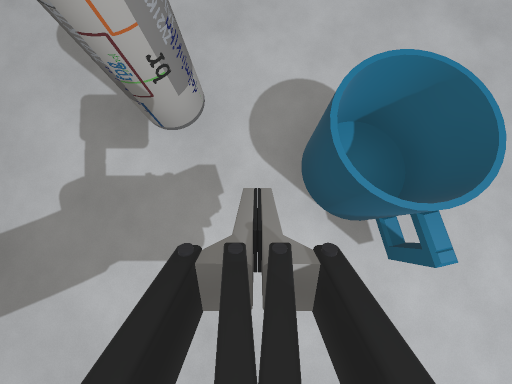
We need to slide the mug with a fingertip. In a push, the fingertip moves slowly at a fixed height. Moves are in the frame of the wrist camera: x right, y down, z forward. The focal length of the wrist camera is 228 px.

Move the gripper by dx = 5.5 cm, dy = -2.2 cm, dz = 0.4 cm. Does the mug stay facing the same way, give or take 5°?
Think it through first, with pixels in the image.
The push goes from (257, 206) to (361, 163).
In the image, it goes mostly right.
The center of mass is at (374, 163). Projected to the push's height, it's at (406, 143).
The push's line passes through the center of mass.
Pushing right, through the center of mass, slides it with almost no turn.
Answer: Yes.

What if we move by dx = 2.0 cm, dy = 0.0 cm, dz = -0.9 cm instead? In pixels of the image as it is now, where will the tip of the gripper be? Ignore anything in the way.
(299, 207)

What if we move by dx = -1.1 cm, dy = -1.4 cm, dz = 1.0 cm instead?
(237, 180)
